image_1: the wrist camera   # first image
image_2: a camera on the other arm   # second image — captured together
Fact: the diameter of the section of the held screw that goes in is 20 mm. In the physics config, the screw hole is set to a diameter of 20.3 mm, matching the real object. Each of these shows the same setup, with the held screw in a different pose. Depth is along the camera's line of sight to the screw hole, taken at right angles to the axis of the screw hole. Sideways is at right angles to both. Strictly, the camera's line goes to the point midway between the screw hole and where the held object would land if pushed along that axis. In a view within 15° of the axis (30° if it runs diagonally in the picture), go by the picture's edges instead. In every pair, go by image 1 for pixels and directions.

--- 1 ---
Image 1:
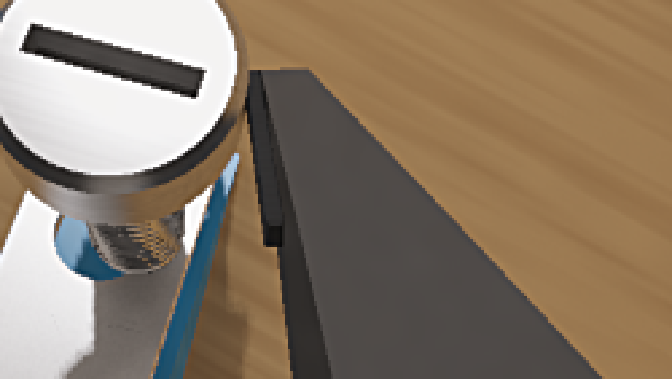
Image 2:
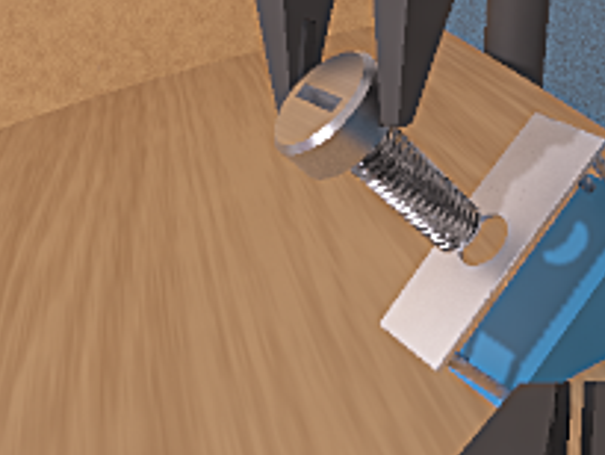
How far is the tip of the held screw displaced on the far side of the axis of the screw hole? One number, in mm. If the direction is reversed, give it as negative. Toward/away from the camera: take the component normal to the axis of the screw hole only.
-2.0

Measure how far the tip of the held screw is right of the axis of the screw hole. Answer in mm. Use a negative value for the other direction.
7.5

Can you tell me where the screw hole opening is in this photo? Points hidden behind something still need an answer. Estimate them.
[101, 233]

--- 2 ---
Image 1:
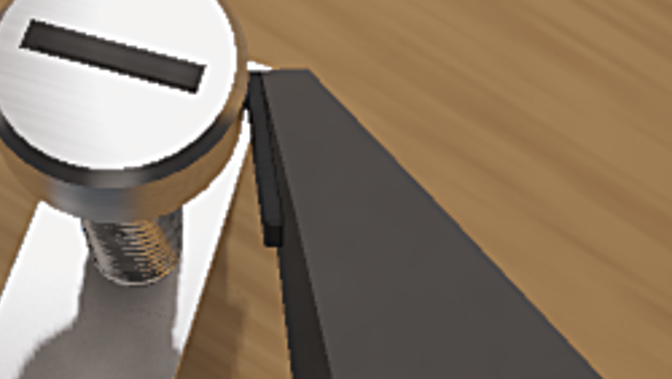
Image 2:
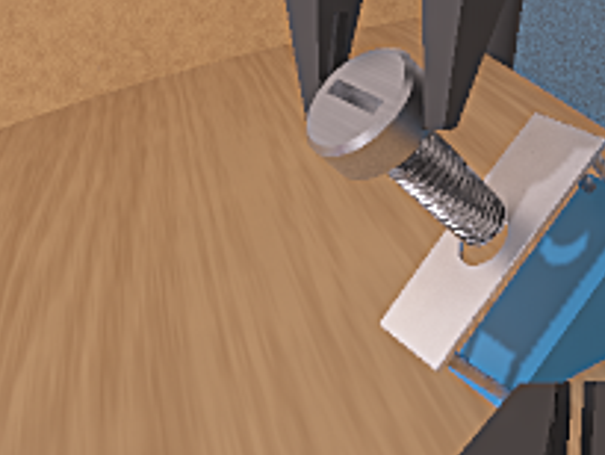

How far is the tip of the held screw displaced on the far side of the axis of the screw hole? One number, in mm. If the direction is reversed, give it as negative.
-5.4

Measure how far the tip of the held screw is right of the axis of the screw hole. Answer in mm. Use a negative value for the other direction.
2.2

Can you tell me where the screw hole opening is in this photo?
[128, 217]

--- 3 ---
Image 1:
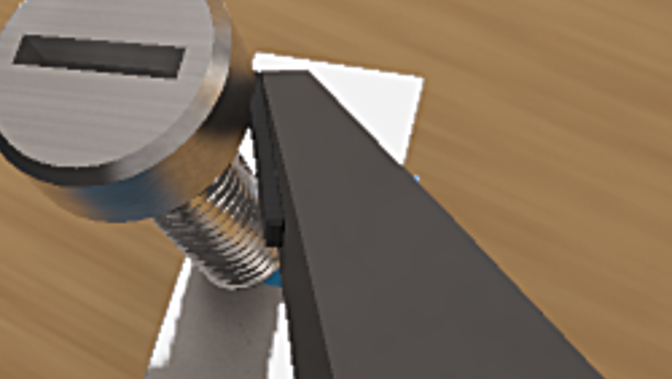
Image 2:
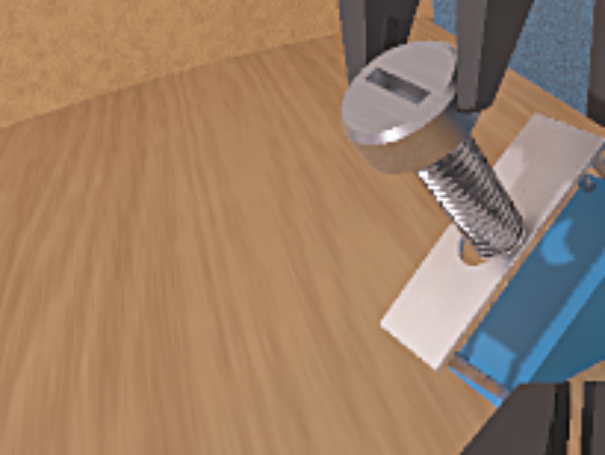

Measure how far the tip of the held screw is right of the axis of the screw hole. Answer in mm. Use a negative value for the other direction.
-8.7

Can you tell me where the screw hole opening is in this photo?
[285, 240]

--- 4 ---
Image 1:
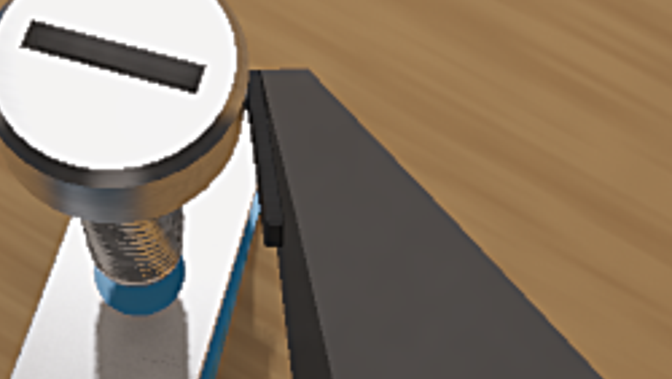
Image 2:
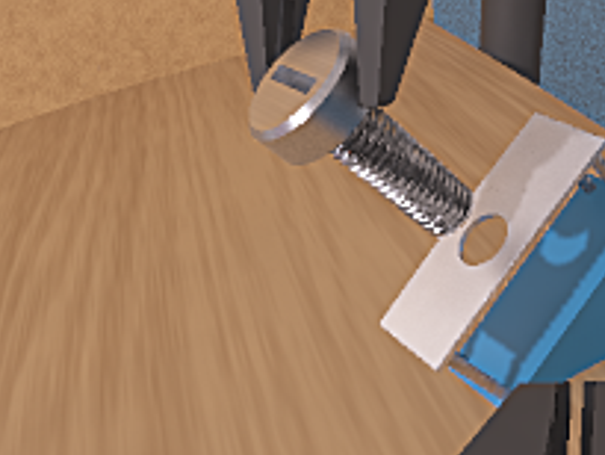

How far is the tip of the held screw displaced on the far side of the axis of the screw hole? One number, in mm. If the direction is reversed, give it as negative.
0.0

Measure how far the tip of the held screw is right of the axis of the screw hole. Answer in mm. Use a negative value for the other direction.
0.0

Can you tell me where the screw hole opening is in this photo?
[139, 270]

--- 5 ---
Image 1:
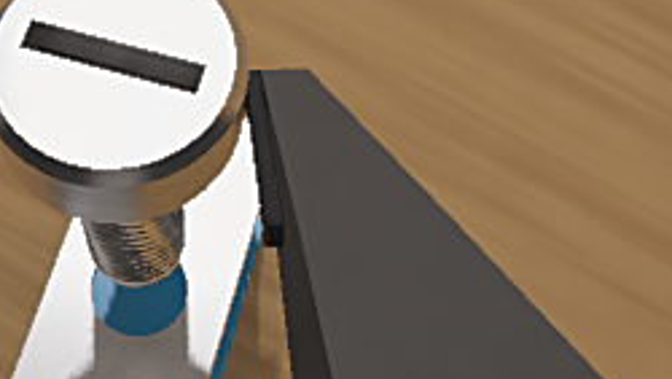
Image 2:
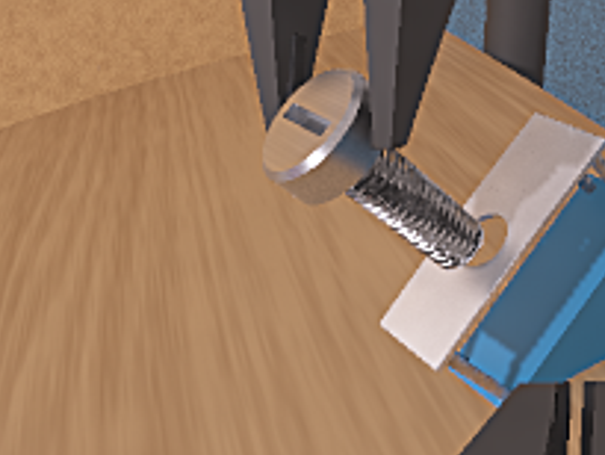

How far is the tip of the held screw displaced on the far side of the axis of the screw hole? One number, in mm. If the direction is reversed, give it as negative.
6.9

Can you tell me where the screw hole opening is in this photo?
[139, 287]

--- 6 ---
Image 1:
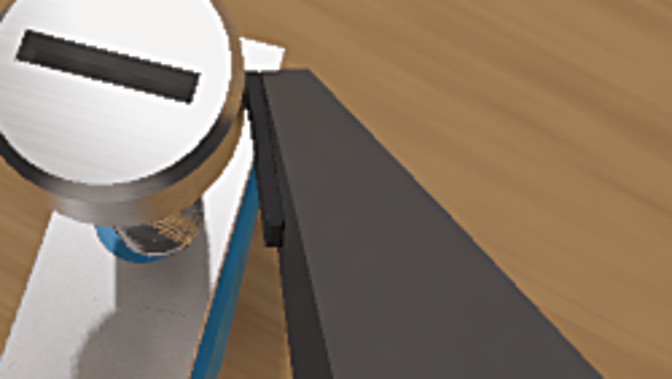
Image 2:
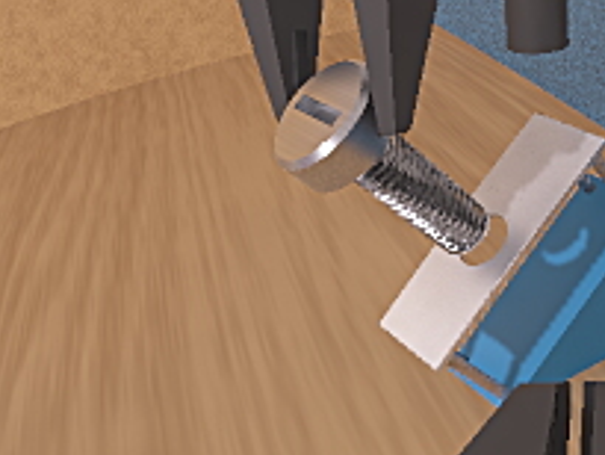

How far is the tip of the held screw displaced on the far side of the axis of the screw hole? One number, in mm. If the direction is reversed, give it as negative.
-1.7

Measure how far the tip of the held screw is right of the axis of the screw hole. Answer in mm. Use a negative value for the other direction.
3.5

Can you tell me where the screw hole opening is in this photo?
[141, 215]
